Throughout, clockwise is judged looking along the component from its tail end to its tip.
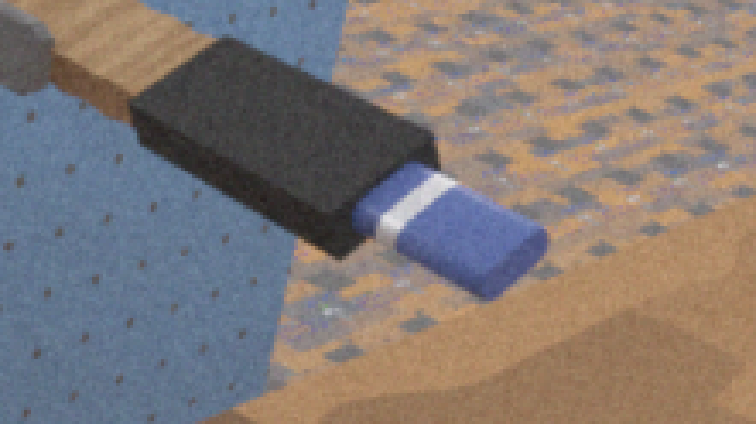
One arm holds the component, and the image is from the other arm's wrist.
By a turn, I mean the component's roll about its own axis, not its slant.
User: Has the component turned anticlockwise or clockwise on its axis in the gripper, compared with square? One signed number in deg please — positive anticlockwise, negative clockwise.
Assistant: -29
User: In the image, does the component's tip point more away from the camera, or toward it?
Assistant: Toward
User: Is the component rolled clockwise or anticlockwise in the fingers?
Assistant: Clockwise
